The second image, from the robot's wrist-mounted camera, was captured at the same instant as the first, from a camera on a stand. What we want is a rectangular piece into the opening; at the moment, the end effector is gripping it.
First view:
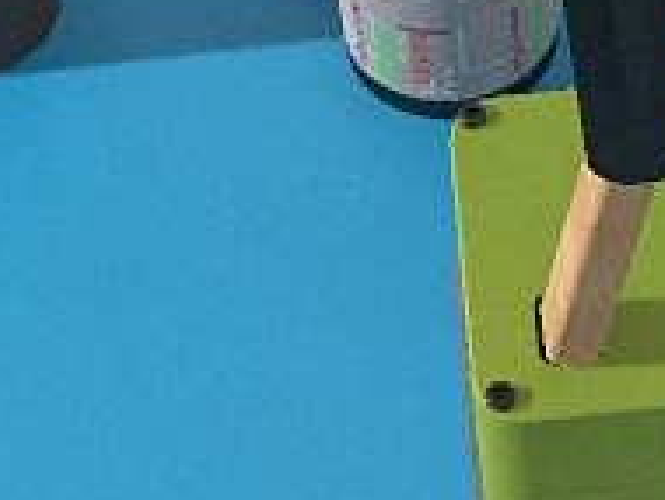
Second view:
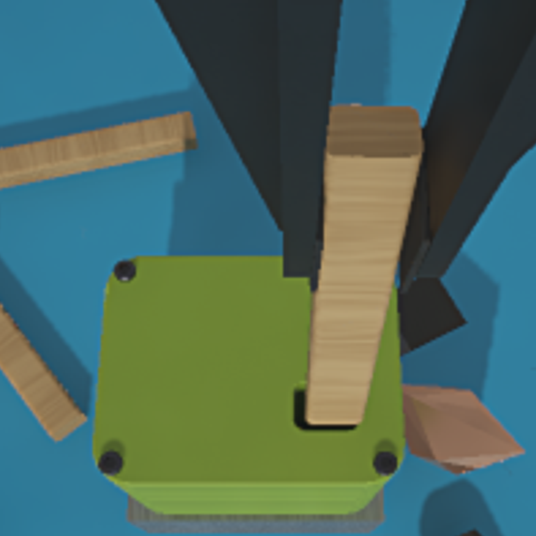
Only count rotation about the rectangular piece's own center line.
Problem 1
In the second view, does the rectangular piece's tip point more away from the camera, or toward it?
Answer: away
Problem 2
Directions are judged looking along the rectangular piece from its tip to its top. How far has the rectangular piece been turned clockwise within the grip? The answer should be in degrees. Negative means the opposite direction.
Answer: 0
